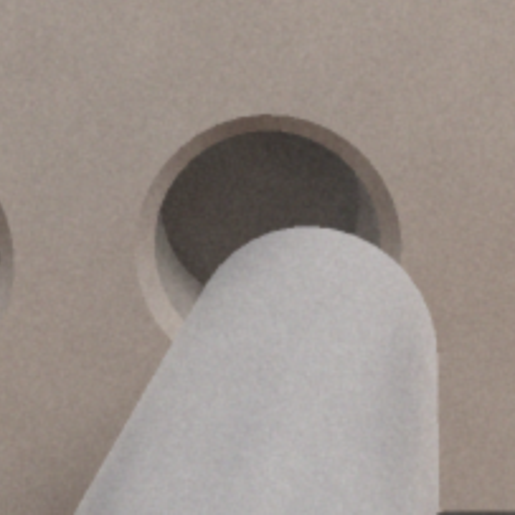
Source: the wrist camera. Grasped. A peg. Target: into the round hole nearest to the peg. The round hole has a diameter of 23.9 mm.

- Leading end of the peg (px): [312, 350]
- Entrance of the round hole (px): [268, 248]
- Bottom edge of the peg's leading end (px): [312, 472]
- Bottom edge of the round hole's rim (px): [268, 363]
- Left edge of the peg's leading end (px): [190, 344]
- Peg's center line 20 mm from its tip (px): [290, 433]
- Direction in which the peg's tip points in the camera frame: [0.15, -0.01, 0.99]
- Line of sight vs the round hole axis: 13°
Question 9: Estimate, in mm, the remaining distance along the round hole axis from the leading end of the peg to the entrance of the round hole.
Unclear when looking along the axis: about 22 to 38 mm. A side view would settle it.
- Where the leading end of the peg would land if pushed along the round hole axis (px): [295, 282]
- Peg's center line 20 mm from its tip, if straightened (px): [331, 429]
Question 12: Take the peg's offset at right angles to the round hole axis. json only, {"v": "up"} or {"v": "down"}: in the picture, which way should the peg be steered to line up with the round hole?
{"v": "up"}
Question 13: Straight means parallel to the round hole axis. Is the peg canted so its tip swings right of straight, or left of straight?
Right
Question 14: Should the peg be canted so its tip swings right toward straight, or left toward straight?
Left
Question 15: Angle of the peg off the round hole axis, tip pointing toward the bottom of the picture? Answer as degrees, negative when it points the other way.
-1
